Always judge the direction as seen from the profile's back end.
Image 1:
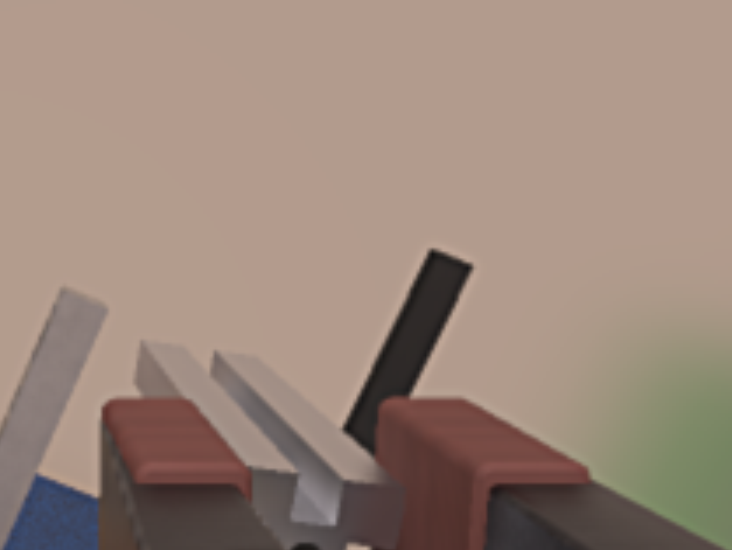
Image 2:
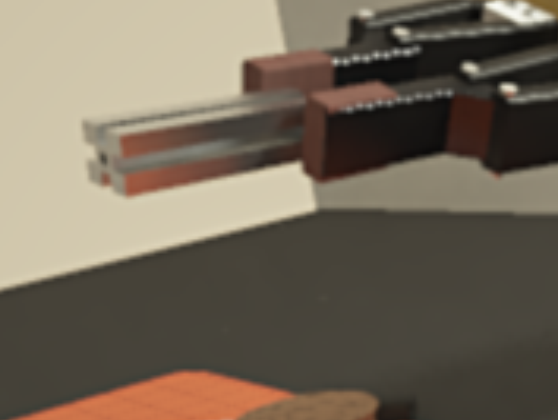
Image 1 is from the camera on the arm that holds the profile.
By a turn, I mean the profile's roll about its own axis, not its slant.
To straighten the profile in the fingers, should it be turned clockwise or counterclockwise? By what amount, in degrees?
8° counterclockwise
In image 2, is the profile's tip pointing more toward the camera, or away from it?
toward
